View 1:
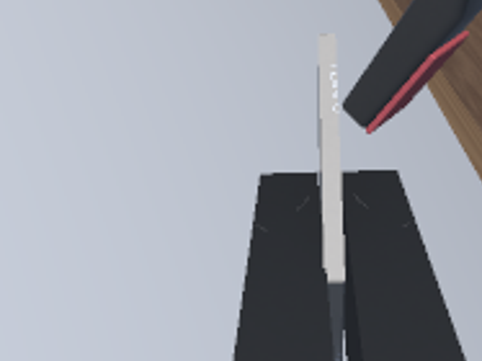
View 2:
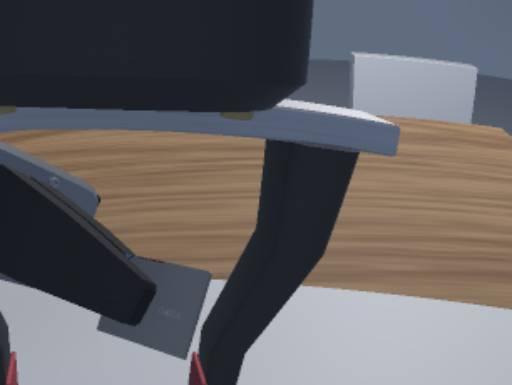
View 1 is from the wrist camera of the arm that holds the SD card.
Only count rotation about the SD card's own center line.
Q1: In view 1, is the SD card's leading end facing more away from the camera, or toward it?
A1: Away
